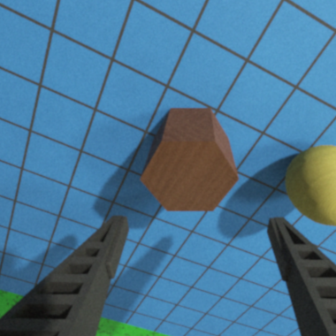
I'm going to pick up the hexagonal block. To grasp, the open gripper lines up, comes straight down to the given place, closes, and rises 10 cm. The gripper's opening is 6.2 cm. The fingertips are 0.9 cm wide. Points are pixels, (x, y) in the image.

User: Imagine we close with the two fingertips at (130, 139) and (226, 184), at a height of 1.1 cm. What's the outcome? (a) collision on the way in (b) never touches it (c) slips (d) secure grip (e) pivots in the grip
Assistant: d
